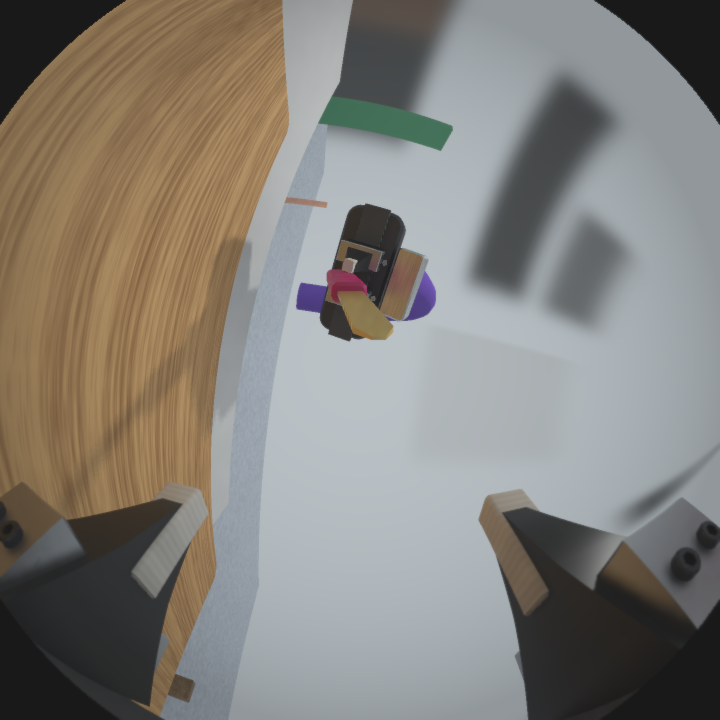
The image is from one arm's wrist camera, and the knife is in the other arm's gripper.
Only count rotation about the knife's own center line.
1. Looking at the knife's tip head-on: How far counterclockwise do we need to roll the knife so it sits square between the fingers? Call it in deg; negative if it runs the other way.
-14

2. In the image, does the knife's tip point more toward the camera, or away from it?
toward
